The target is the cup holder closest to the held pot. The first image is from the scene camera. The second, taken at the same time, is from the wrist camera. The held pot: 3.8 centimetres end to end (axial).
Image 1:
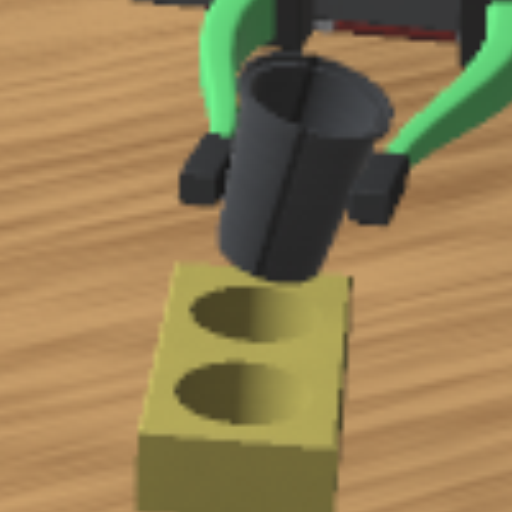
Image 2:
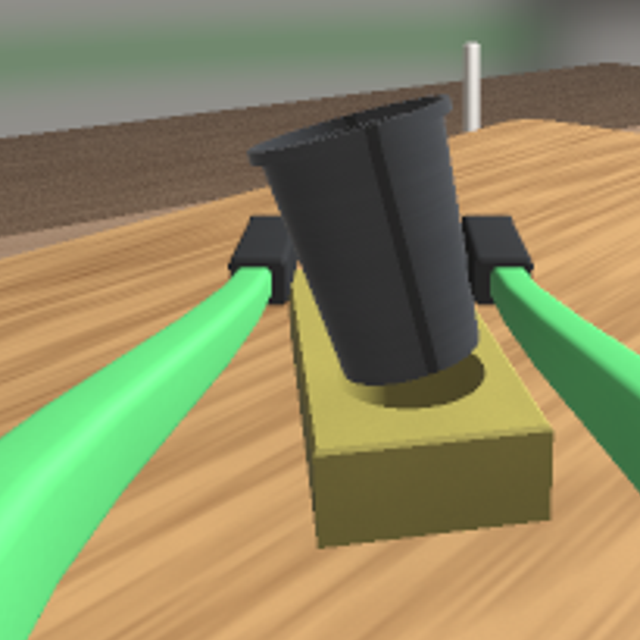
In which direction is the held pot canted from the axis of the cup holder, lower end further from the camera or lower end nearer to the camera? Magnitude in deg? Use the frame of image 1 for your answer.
Further, 9 degrees

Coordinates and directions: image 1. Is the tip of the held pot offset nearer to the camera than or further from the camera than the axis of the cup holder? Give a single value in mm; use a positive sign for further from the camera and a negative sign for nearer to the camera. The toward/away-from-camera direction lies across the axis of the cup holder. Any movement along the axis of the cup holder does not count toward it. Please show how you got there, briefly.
Image 1: lower end at (269, 251), cup holder at (255, 313)
Image 2: lower end at (411, 353), cup holder at (409, 370)
Let g be the gap along the axis, d the offset away from image 1's camera, and s the offset to the right in image 1
s ≈ 2.1 mm
In image 1 it looks 12.6 mm out along the axis: 0.91 g + 0.42 d = 12.6
In image 2 it looks 2.7 mm out along the axis: 0.89 g - 0.45 d - 0.1 s = 2.7
Solving: g = 8.8 mm, d = 10.9 mm
Answer: +10.9

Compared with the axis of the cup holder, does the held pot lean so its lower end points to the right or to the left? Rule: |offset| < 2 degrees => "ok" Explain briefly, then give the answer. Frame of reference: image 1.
Lower end at (269, 251)
30 mm back along its center line: (306, 127)
If it were straight, that would be at (276, 112)
The difference has a component of 31.3 px to the right
At about 4.97 px/mm, that's 31.3 / 4.97 = 6.3 mm
Its upper end leans asin(6.3 / 30) = 12° that way, so its lower end points to the left
Answer: Left
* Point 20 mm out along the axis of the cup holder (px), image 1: (260, 220)
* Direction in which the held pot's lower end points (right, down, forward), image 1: [-0.24, 0.90, 0.37]
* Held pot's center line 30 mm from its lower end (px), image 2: (361, 172)
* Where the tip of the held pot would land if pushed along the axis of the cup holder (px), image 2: (411, 402)
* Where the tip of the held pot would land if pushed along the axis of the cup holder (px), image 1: (267, 291)
